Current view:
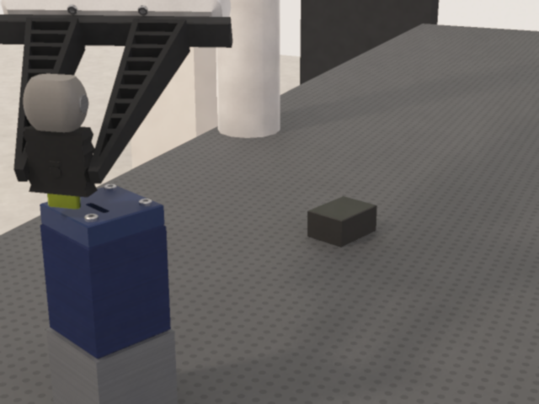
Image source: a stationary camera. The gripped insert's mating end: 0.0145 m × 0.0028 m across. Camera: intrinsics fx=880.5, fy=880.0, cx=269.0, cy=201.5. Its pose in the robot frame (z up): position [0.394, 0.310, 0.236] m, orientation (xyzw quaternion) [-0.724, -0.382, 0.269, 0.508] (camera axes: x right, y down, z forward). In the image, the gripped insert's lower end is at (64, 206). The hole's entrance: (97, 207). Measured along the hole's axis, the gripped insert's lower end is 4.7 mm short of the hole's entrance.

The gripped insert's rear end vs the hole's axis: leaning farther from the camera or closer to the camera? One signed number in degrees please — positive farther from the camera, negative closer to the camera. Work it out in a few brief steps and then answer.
If it were straight, the gripped insert would be seen about 70° from end-on
It's seen about 71° from end-on
Its rear end leans 71 - 70 = 1° farther from the camera, so its tip points closer to the camera
Final answer: 1

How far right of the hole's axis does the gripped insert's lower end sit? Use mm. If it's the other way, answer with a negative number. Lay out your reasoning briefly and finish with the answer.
Tip at (64, 206), hole at (97, 207)
Gap along the axis ≈ 4.7 mm
Pushed straight in, it lands at (65, 217)
Its miss has a component of 32.7 px left
Scale that way ≈ 2.45 px/mm
Offset = 32.7 / 2.45 = 13.3 mm
Final answer: -13.3

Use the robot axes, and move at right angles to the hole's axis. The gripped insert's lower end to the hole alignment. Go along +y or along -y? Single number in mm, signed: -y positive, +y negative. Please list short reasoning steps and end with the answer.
Move right ≈ 13.4 mm, along [0.37, 0.93, 0.00]
Move farther from the camera ≈ 8.8 mm, along [-0.93, 0.37, 0.00]
y: 13.4 × 0.93 + 8.8 × 0.37 = 15.7 mm
Final answer: -15.7

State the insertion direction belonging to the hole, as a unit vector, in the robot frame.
[0.00, 0.00, -1.00]

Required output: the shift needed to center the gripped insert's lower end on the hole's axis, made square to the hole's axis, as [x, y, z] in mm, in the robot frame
[-3.3, 15.7, 0.0]

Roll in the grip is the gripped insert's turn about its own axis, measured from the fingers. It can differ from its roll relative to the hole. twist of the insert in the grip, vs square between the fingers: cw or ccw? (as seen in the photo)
cw

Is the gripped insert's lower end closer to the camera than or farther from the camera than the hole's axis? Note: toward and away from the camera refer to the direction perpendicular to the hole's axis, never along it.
Closer

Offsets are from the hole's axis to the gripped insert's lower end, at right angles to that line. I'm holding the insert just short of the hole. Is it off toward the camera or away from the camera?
It's off toward the camera.

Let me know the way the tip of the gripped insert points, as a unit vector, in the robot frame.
[0.00, 0.00, -1.00]

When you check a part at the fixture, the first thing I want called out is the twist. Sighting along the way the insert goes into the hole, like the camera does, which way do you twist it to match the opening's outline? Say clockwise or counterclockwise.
clockwise

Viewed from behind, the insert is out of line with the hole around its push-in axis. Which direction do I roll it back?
Clockwise

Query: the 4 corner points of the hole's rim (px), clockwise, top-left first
(84, 204), (91, 202), (110, 211), (103, 213)

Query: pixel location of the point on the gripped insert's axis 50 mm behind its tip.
(54, 86)

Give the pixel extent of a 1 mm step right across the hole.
2.4

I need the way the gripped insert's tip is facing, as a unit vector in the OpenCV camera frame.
[0.00, 0.94, 0.34]

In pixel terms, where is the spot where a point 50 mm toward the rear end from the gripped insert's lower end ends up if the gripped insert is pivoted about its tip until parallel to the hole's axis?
(54, 86)

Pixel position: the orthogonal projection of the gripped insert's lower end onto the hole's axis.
(96, 197)

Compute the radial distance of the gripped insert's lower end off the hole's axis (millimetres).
16.0 mm
